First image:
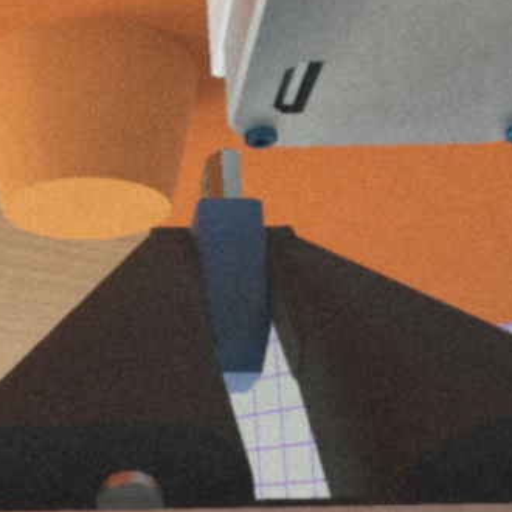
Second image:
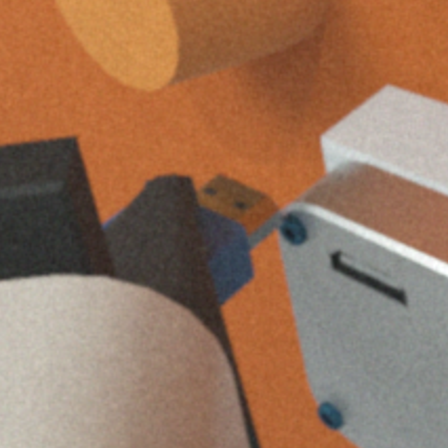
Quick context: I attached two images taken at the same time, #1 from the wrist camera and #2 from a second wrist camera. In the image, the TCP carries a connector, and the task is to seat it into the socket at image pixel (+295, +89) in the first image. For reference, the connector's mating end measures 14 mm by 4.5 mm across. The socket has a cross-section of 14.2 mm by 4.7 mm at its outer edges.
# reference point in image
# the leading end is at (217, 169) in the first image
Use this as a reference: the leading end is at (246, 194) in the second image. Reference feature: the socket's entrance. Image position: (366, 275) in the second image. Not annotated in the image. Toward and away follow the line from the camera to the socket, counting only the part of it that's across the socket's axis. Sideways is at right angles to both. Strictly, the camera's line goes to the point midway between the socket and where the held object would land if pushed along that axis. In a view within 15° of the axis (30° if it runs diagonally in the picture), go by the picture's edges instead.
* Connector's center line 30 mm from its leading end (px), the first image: (228, 355)
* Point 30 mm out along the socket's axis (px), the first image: (316, 300)
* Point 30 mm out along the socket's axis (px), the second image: (218, 408)
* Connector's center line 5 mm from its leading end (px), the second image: (224, 213)
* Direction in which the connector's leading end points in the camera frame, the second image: [0.67, -0.47, 0.58]
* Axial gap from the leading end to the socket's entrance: 3.2 mm
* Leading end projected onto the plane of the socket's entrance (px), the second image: (261, 183)
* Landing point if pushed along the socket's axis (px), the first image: (216, 150)
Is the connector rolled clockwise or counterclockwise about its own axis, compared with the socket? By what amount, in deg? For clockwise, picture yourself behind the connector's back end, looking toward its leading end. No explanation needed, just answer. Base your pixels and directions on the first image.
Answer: Clockwise, 2°
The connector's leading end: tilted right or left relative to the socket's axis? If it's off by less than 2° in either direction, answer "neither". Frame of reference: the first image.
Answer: neither
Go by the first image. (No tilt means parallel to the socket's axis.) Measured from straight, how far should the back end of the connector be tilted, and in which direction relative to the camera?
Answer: 2°, away from the camera
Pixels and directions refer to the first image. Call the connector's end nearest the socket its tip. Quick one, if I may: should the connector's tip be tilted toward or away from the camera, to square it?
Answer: Toward
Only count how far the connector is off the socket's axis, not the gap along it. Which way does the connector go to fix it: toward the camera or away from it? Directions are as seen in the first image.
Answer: Toward the camera, 17.2 mm.
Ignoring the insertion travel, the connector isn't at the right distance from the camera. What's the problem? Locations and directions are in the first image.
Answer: It's too far from the camera.
